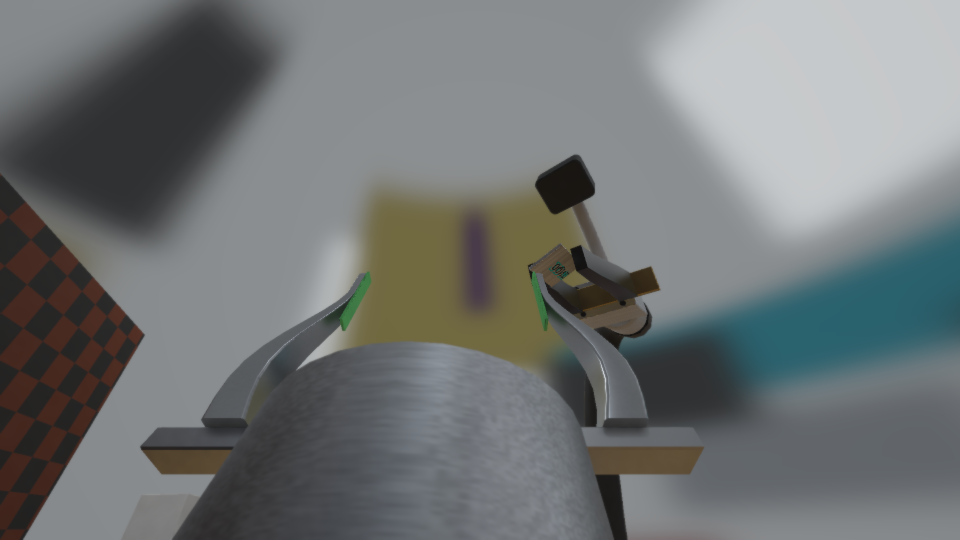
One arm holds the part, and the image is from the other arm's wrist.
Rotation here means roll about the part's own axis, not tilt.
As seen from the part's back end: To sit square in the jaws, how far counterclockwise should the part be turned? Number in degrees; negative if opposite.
20
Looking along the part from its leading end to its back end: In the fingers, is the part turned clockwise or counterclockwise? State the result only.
Counterclockwise
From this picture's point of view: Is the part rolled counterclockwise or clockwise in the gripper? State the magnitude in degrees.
20° counterclockwise
